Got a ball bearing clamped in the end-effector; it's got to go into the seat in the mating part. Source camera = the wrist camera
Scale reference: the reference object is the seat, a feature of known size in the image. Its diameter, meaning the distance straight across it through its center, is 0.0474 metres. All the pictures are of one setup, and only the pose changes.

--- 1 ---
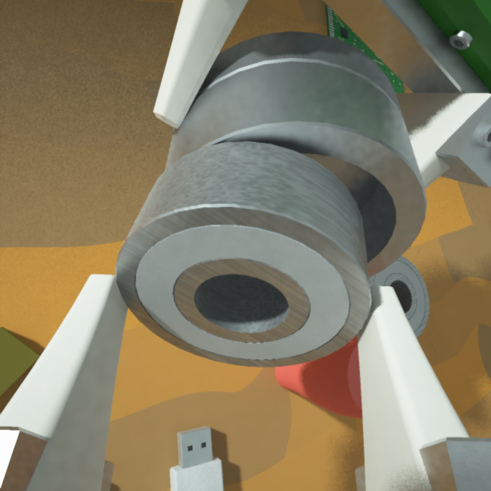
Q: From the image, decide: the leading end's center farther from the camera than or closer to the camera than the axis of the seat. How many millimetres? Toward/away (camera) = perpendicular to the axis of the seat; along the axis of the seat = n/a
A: 4.0 mm closer
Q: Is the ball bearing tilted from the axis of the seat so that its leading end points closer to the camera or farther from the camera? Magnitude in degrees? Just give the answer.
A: 10° farther
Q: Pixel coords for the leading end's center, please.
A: (253, 241)
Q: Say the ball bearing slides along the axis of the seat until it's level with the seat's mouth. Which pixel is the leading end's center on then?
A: (253, 224)

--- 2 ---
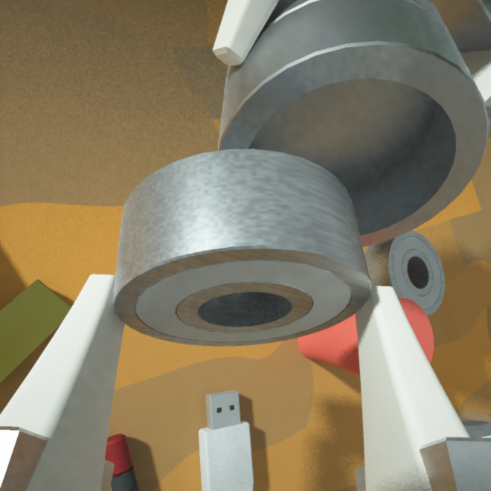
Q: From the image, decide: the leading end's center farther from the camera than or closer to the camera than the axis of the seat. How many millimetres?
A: 3.1 mm closer
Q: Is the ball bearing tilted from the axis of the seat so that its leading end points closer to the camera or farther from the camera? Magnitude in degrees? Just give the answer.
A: 6° closer
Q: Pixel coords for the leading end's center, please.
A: (240, 232)
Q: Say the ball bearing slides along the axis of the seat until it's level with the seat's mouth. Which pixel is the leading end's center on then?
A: (243, 174)

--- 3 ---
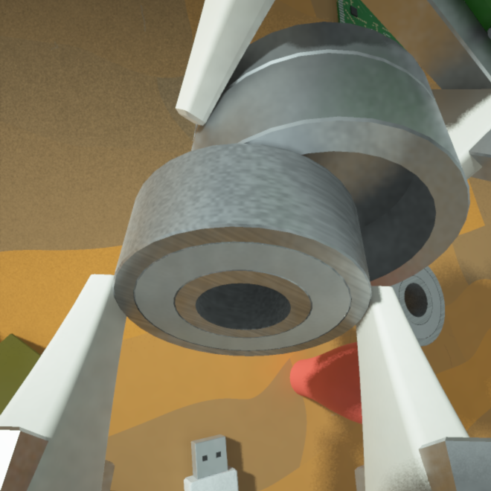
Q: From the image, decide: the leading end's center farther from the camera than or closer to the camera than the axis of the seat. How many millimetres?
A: 3.1 mm closer
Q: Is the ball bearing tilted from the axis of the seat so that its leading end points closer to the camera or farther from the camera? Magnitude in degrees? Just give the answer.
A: 2° farther
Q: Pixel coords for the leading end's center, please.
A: (246, 236)
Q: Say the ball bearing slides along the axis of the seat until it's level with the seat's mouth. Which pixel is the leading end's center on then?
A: (246, 232)

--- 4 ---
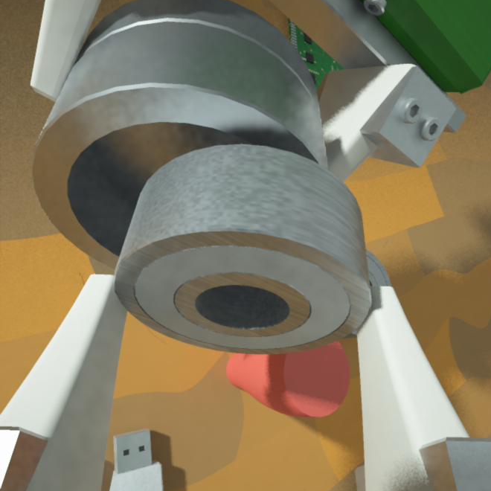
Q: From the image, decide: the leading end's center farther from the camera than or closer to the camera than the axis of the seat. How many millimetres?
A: 0.2 mm farther
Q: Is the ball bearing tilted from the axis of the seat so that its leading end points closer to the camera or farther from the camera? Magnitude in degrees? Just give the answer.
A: 0°
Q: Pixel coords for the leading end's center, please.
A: (249, 235)
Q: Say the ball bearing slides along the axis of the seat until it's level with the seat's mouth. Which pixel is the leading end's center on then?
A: (250, 224)

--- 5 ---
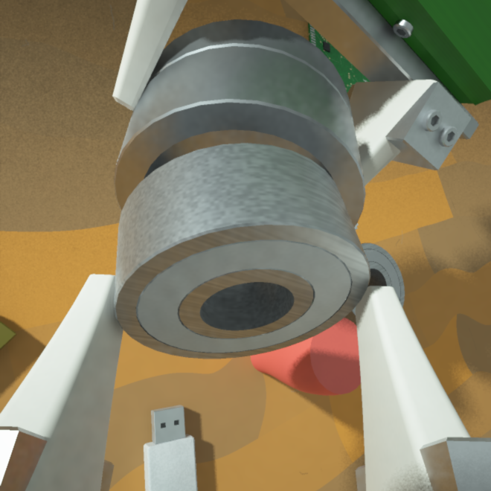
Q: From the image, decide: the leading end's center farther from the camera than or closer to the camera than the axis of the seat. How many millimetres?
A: 6.8 mm closer
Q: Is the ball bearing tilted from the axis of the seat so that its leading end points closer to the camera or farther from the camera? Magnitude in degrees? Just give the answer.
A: 3° farther
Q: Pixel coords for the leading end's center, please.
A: (235, 236)
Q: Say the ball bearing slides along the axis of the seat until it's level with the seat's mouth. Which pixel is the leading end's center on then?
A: (238, 192)

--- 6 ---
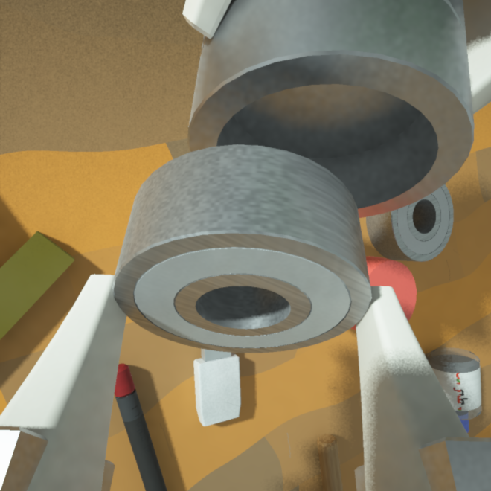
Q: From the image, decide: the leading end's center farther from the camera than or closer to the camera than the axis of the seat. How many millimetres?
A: 0.4 mm closer
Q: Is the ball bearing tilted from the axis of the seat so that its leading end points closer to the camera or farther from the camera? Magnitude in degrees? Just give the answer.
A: 16° farther
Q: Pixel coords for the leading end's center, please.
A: (246, 234)
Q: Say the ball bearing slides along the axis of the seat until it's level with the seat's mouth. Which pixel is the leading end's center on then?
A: (254, 159)

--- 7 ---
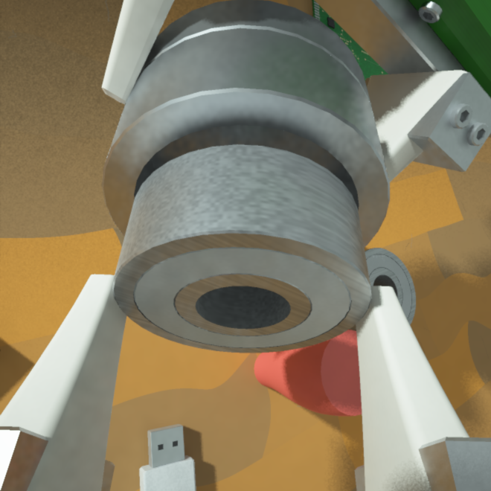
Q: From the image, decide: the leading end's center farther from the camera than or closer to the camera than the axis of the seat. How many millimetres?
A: 0.0 mm
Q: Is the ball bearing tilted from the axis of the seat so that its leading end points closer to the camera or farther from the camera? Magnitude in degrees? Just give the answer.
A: 0°
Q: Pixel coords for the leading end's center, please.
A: (246, 234)
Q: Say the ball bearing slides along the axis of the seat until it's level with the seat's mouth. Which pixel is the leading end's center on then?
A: (247, 219)

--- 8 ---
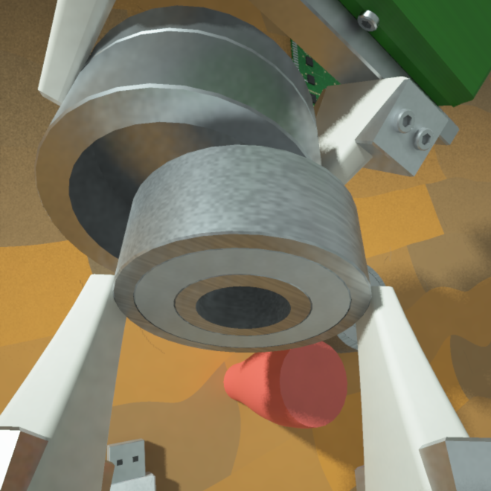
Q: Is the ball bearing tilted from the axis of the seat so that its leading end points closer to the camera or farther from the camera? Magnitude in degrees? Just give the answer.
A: 3° closer
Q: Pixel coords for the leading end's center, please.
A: (245, 234)
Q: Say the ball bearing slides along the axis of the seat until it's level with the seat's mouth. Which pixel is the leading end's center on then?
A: (246, 222)
